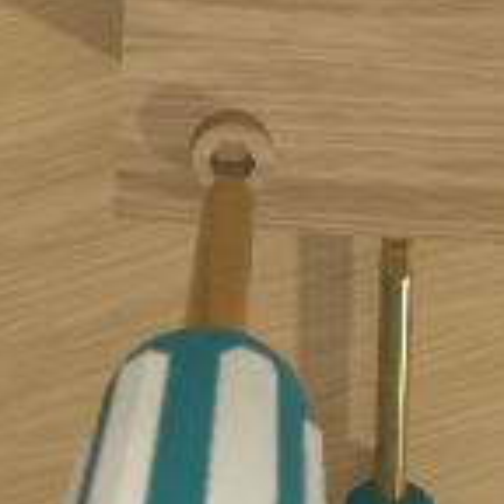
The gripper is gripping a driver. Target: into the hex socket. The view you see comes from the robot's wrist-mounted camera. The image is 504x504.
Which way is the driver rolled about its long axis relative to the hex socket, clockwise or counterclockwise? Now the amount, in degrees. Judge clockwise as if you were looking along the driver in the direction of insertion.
0°

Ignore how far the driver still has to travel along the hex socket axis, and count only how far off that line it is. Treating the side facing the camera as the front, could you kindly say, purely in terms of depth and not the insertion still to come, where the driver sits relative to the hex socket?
In front of it

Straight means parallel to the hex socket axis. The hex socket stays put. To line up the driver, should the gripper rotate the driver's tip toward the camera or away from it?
Rotate the tip 4° toward the camera.

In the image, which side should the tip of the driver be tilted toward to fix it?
Left

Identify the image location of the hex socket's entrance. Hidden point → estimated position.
(231, 162)

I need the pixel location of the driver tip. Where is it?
(229, 196)

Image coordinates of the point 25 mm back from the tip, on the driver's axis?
(224, 247)

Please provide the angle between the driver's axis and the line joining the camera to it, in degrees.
19

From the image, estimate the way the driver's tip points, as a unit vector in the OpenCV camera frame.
[0.00, -0.29, 0.96]

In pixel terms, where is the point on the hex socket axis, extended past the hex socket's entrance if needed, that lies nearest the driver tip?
(232, 210)
